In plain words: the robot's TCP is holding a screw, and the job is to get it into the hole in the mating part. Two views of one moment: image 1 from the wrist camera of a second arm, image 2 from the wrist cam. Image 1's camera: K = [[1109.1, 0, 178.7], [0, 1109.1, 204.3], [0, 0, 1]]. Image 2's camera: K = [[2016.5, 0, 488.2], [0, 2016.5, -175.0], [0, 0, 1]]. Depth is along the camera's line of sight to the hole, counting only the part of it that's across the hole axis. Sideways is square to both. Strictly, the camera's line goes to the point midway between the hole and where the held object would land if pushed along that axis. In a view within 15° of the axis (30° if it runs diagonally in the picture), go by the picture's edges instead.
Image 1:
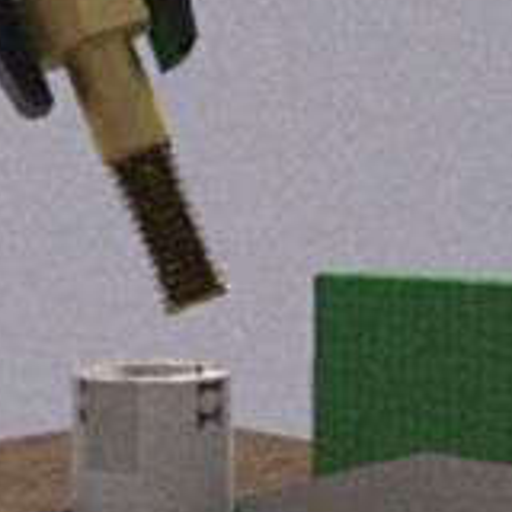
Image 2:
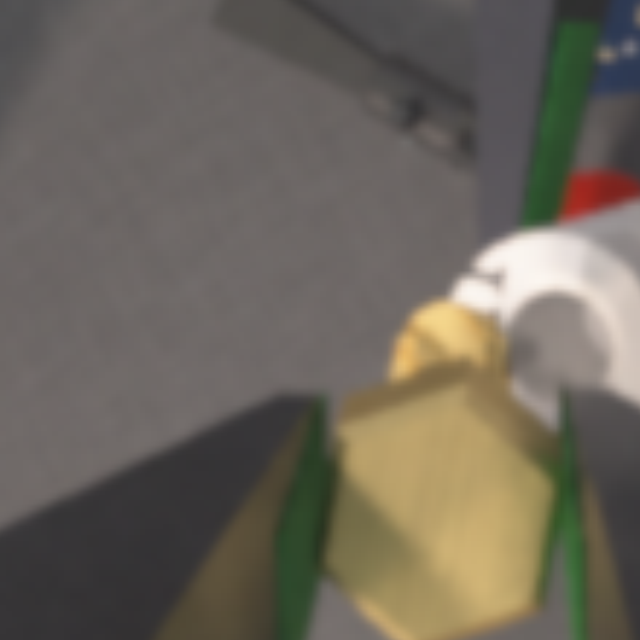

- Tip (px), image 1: x=198, y=302
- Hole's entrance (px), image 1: x=151, y=370
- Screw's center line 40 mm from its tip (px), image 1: x=103, y=65
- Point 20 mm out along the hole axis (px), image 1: x=150, y=241
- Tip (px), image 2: x=452, y=356
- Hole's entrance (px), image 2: x=551, y=350
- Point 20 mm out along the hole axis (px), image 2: x=485, y=381
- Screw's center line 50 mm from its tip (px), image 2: x=440, y=507
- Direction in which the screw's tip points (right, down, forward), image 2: [0.00, 0.02, 1.00]
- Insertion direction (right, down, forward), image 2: [0.36, 0.09, 0.93]
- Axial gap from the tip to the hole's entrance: 10 mm
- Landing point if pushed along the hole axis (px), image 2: x=488, y=342
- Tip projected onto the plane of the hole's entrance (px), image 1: x=198, y=368
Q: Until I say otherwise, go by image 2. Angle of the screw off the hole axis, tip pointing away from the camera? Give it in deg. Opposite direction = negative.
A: 17
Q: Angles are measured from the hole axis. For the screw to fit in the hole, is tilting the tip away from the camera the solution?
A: No
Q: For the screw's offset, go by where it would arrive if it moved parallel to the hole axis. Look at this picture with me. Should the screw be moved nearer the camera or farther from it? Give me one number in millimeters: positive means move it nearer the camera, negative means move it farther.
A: +7 mm
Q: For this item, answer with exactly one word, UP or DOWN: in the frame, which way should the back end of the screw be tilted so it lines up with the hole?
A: UP
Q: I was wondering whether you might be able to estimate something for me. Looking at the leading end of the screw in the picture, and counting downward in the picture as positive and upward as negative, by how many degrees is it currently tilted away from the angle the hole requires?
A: -12°
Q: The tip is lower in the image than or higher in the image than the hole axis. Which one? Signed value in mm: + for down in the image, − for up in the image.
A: -4
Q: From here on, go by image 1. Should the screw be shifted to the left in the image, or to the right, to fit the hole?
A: It should be shifted to the left.
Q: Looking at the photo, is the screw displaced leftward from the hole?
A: No
